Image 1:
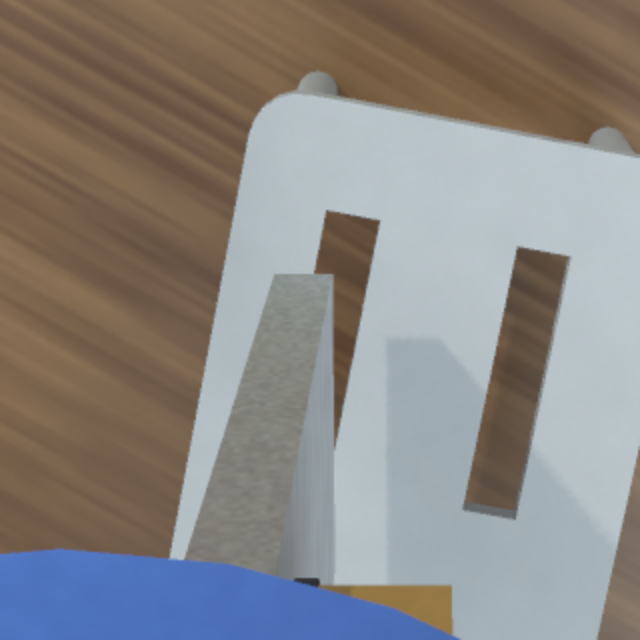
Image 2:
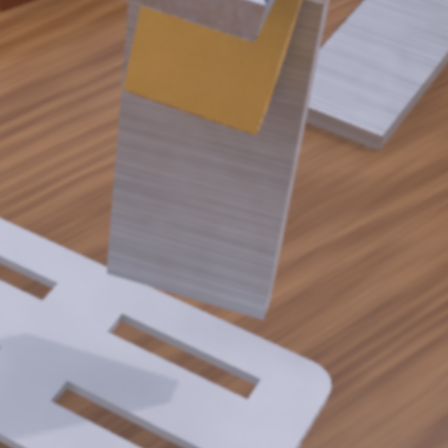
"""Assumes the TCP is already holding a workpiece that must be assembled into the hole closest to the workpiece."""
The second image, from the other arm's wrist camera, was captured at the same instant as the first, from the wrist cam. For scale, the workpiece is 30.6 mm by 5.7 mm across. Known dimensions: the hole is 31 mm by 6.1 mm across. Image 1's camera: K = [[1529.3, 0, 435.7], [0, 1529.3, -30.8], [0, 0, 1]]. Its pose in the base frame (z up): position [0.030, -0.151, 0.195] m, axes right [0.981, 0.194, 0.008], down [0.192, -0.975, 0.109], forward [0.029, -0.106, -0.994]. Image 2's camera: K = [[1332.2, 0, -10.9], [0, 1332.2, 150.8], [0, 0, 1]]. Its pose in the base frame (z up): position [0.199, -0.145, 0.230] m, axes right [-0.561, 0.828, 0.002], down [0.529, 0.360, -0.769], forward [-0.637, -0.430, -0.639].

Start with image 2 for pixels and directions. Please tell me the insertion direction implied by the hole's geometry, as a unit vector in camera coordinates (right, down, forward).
[0.00, 0.77, 0.64]

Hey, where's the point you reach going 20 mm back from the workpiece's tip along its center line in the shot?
[198, 208]

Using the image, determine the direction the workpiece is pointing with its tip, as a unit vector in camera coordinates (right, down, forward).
[0.00, 0.77, 0.64]

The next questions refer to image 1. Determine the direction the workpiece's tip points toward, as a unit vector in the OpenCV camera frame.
[-0.01, -0.11, 0.99]

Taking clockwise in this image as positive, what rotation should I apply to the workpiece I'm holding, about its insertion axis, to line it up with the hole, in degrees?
+11°

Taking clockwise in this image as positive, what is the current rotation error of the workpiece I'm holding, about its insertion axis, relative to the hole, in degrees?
-11°

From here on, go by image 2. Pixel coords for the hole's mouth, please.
[182, 355]

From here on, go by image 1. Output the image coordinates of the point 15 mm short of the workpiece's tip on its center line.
[292, 490]

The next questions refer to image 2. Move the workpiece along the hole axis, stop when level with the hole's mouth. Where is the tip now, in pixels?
[179, 349]

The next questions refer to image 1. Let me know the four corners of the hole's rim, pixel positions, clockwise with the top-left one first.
[326, 209], [380, 220], [328, 485], [274, 475]

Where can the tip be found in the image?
[305, 422]

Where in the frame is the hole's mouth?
[327, 349]

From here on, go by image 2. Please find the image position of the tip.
[187, 287]

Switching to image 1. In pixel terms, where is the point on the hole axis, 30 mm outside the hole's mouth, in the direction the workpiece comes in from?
[306, 465]

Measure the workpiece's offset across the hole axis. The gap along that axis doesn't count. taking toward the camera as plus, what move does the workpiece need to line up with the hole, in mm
+1.3 mm

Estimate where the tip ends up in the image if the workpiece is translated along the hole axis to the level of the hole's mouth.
[317, 358]

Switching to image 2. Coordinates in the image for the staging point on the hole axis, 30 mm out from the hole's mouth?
[198, 245]

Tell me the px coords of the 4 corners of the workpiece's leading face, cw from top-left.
[115, 255], [270, 299], [263, 320], [106, 274]
